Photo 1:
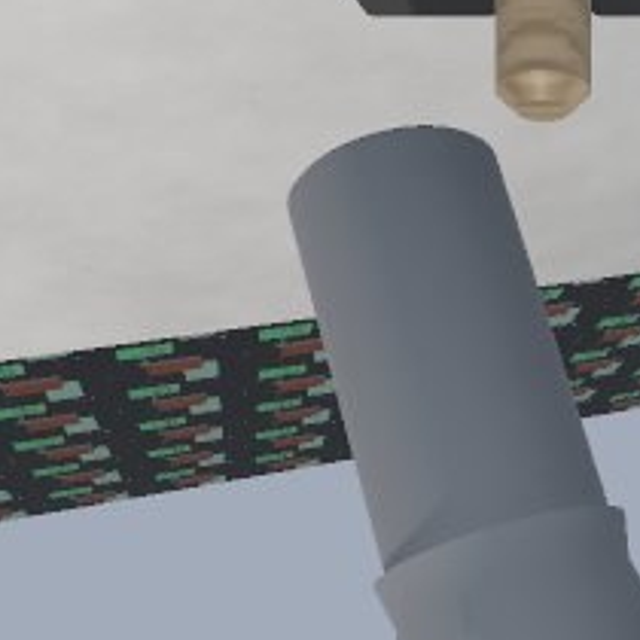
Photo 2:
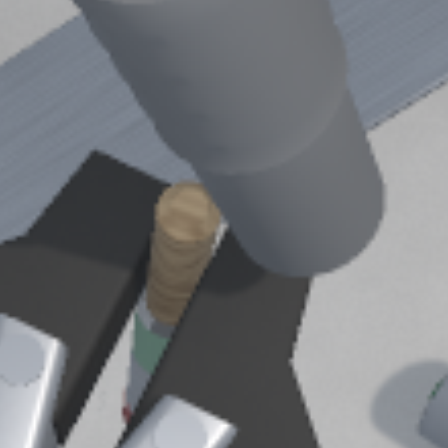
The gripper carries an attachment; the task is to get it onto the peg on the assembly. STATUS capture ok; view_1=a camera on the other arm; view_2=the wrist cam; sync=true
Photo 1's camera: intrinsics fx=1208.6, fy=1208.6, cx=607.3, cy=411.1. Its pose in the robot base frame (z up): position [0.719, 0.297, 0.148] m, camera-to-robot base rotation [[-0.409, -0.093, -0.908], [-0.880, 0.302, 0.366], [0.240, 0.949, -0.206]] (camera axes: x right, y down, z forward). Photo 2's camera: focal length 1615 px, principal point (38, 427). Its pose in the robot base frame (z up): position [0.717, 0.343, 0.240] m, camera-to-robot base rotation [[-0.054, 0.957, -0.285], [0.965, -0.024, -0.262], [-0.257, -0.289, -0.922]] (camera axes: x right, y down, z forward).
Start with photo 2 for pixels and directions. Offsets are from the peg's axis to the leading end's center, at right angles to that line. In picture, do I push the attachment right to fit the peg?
No
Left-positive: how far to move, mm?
9.4 mm
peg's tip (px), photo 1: (542, 111)
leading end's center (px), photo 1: (393, 183)
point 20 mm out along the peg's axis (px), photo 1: (542, 462)
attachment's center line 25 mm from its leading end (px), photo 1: (512, 588)
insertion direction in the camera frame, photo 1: [-0.01, -0.99, 0.15]
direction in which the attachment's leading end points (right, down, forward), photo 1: [-0.30, -0.92, 0.26]
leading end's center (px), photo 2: (308, 206)
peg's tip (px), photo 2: (189, 206)
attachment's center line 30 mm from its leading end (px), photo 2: (221, 30)
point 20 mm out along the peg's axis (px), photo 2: (208, 101)
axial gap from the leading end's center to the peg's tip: 3.1 mm
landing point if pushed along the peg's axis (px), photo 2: (303, 220)
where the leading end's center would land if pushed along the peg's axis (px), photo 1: (394, 133)
